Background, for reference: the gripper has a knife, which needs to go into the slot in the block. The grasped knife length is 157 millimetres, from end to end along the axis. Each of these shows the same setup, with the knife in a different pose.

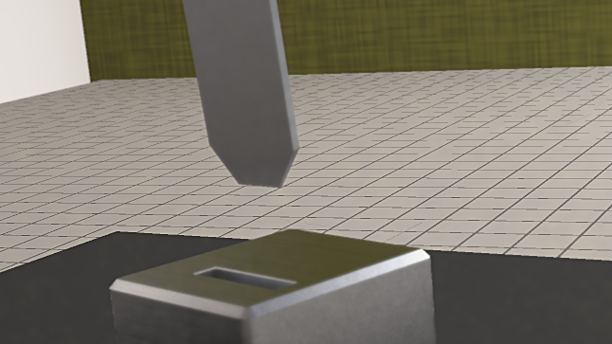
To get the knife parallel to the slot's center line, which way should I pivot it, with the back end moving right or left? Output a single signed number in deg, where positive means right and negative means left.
3.8
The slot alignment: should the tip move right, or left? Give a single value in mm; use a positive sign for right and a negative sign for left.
-5.0
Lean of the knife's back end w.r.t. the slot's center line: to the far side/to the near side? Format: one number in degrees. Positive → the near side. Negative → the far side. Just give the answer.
7.3
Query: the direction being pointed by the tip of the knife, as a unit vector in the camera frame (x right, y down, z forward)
[0.11, 0.92, 0.39]
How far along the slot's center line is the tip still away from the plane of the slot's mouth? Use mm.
17.5 mm

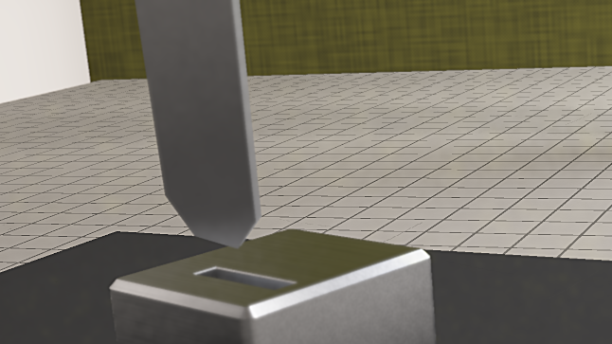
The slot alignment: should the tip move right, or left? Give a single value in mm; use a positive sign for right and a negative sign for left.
4.4
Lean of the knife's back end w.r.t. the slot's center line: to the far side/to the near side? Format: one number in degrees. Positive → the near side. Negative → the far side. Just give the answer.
20.8
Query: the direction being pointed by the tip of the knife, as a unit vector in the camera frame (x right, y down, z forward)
[0.02, 0.81, 0.58]
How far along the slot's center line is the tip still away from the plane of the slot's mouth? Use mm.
8.7 mm

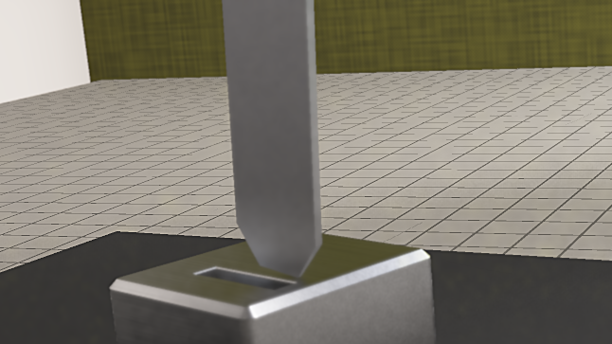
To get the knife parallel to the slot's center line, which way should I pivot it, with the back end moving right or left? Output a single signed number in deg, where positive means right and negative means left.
-2.5
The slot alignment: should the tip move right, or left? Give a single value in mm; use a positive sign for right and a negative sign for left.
-7.2
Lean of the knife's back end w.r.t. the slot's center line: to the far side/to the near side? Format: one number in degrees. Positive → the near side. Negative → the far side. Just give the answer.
9.5
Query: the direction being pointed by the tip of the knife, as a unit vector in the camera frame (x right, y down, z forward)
[0.00, 0.91, 0.41]
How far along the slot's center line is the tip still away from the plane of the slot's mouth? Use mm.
0.9 mm

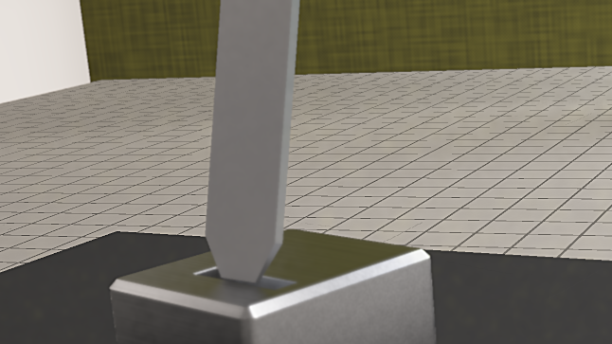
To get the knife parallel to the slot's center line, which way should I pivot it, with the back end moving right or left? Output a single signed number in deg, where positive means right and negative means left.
-10.1
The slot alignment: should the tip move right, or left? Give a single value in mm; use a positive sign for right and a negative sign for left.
0.9
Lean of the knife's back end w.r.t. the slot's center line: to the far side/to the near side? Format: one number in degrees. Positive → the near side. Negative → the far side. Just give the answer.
-10.4
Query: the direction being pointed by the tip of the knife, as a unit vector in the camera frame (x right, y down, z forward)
[-0.08, 1.00, 0.06]
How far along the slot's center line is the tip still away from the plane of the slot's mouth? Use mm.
0.4 mm
